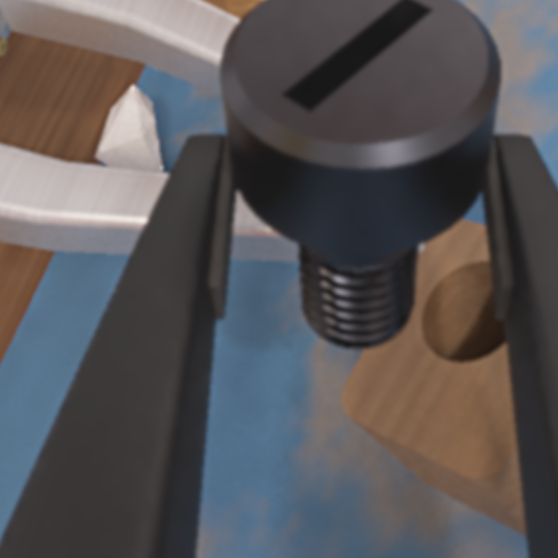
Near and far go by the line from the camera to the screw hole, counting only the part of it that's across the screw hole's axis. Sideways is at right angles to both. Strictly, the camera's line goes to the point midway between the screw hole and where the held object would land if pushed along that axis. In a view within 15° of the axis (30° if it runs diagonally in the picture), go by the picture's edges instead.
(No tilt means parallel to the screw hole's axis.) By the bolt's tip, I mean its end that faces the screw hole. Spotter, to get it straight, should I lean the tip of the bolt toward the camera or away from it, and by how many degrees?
Toward the camera, 17°

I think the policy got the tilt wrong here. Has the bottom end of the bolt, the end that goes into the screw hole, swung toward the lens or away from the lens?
away

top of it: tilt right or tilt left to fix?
left

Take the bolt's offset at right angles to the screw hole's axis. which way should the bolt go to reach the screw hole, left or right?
right
